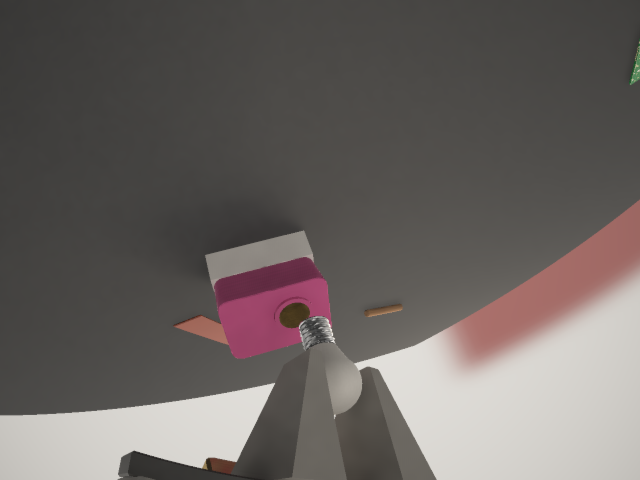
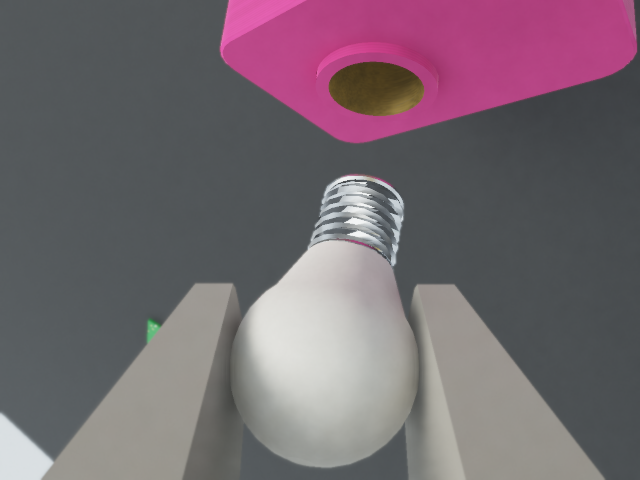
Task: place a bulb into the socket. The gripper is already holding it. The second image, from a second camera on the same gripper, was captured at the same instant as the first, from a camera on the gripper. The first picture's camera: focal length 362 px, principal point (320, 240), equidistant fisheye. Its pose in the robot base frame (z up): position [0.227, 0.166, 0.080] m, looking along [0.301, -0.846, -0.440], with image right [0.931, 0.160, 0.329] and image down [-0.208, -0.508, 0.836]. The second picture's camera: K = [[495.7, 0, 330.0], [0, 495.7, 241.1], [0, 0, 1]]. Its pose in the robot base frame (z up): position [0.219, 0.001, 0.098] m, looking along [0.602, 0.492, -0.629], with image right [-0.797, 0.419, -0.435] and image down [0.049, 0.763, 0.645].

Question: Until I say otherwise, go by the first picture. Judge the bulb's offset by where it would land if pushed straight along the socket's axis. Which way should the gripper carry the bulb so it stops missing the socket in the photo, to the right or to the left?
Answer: It should carry it to the left.

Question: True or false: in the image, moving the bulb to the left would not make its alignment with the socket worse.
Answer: True

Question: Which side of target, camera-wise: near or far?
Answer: Near.

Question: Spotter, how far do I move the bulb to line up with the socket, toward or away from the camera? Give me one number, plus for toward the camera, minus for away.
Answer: -4.1 mm

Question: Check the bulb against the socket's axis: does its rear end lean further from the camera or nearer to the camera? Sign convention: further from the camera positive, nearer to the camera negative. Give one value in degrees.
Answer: +18

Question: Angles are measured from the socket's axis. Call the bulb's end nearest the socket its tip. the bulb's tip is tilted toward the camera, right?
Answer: yes

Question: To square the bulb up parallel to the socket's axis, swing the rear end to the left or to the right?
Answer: right

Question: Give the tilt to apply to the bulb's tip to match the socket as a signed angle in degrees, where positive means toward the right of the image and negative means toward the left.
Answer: -10°
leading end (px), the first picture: (313, 323)
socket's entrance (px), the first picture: (294, 315)
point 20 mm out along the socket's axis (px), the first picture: (309, 346)
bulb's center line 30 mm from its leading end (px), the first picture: (333, 395)
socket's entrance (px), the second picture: (375, 91)
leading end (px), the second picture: (365, 200)
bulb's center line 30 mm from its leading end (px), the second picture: (315, 401)
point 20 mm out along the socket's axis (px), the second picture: (364, 227)
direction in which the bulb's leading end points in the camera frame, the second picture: [0.22, -0.80, 0.56]
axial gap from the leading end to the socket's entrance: 13.9 mm
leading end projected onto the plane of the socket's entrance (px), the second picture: (372, 115)
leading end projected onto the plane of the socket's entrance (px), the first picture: (302, 303)

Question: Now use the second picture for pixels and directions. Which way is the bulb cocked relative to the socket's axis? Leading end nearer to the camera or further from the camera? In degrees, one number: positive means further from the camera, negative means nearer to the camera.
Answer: +20

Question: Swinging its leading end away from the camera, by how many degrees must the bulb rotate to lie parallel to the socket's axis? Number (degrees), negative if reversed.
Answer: -20
